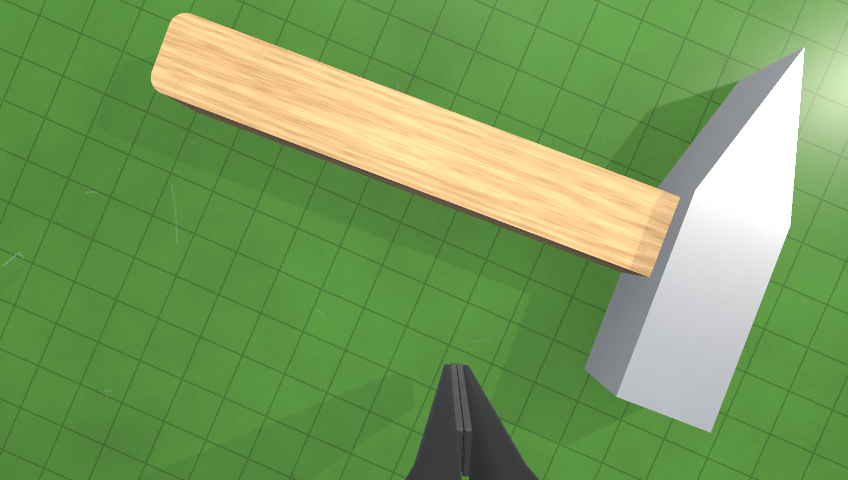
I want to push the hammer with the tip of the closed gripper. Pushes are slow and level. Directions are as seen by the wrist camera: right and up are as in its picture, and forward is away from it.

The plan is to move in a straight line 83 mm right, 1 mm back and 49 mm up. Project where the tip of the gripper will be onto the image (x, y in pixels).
(700, 236)

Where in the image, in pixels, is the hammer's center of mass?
(666, 254)

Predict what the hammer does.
It slides along with almost no turn.
